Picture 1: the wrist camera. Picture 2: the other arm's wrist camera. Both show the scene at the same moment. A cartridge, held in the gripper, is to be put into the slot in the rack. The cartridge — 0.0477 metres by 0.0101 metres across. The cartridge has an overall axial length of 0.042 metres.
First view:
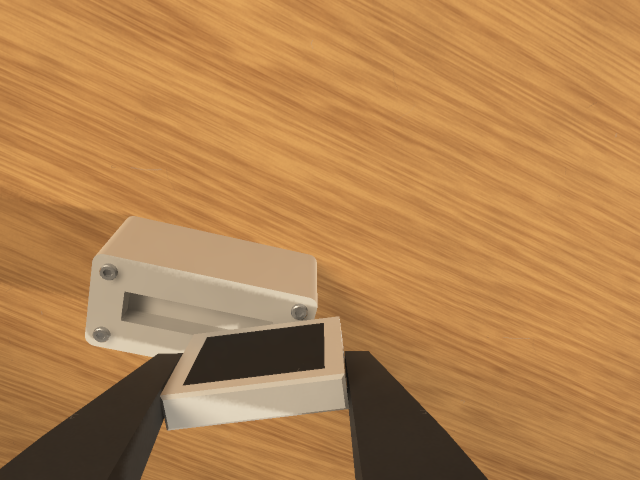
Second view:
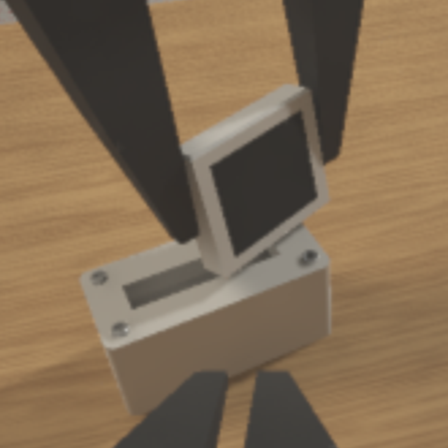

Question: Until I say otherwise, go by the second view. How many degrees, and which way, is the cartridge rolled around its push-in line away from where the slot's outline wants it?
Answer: 21° counterclockwise.

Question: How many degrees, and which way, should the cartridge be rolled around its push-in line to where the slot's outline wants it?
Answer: 21° clockwise.

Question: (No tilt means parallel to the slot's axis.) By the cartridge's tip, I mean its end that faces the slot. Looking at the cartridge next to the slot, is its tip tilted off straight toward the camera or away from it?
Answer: Its tip is tilted off toward the camera.

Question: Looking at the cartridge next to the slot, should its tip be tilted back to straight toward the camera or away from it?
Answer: Its tip should be tilted back away from the camera.

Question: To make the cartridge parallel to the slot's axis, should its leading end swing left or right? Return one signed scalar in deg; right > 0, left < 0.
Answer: -6

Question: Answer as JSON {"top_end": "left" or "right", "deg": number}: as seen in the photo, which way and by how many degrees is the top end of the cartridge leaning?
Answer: {"top_end": "left", "deg": 6}

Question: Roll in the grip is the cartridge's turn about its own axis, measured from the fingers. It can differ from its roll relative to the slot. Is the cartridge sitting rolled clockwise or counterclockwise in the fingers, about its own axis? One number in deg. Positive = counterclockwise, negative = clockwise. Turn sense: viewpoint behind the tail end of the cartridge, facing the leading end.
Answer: 7

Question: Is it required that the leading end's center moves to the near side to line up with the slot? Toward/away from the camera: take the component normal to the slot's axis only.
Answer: yes

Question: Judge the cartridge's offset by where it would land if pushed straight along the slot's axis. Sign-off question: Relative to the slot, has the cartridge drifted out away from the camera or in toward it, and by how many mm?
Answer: Out away from the camera, 8 mm
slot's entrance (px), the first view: (197, 321)
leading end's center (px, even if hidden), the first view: (269, 338)
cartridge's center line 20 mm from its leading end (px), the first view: (262, 365)
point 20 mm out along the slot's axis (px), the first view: (184, 356)
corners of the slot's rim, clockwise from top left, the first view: (124, 291), (273, 322), (266, 349), (120, 320)
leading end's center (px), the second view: (270, 235)
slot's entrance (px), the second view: (202, 270)
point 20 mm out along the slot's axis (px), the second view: (193, 222)
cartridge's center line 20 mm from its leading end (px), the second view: (257, 182)
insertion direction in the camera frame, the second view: [0.03, 0.75, 0.67]
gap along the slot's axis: 3 mm
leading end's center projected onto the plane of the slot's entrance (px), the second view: (271, 242)
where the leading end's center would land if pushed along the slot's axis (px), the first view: (269, 333)

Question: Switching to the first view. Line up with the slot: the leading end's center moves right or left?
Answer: left

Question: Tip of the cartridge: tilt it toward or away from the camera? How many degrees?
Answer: Toward, 10°

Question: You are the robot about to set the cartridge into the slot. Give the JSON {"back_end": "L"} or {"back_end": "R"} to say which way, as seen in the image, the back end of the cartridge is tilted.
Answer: {"back_end": "L"}

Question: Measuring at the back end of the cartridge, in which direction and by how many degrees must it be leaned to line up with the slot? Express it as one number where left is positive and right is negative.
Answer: -3°
